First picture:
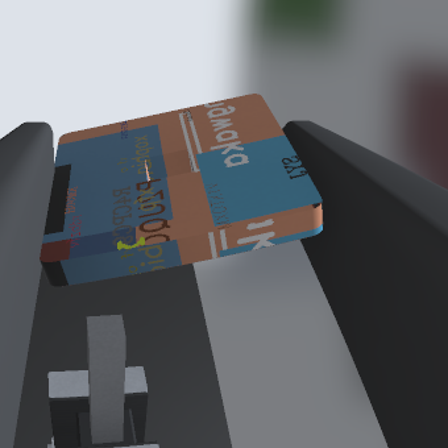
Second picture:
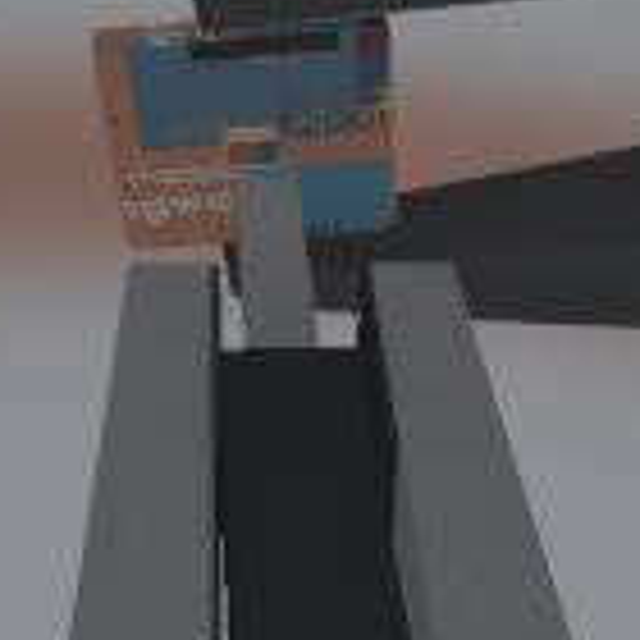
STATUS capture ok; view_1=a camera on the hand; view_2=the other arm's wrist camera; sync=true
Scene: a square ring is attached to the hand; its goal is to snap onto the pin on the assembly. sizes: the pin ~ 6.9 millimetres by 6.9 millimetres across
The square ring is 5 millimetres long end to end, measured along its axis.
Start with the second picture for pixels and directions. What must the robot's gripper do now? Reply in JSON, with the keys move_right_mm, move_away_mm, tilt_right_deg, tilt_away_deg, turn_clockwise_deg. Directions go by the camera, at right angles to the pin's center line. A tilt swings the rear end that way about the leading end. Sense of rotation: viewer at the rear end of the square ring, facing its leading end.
{"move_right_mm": 1.0, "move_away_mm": -11.2, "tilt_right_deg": -1, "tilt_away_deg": 13, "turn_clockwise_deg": -6}
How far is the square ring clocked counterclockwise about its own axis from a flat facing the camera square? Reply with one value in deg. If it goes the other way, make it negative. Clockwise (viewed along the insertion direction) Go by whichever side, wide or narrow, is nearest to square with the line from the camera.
-2.1
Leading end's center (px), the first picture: [173, 189]
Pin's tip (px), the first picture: [105, 327]
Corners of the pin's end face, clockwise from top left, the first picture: [86, 316], [121, 314], [126, 338], [89, 341]
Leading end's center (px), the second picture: [251, 146]
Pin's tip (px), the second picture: [265, 200]
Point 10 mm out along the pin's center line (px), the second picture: [260, 154]
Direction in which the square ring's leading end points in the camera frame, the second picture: [0.02, 0.62, -0.79]
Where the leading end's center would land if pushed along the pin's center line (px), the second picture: [265, 278]
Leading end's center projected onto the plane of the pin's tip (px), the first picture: [164, 323]
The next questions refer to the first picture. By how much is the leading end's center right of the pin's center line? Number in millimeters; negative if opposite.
11.1
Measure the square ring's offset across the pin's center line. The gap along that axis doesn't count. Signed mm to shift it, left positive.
11.1 mm
